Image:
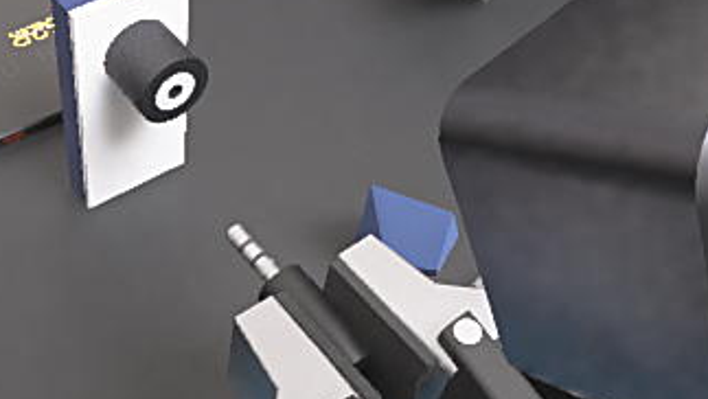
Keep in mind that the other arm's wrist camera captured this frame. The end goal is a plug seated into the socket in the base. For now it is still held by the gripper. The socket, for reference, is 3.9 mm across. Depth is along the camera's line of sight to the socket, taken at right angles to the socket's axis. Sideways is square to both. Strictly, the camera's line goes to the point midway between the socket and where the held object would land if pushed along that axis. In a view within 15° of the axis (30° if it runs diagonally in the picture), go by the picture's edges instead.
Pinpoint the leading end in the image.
(232, 230)
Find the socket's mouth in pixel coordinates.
(175, 91)
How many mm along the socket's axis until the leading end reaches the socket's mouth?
35.1 mm
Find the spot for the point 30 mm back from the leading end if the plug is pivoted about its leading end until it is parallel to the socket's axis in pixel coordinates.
(337, 348)
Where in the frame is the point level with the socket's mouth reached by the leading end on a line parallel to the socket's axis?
(130, 112)
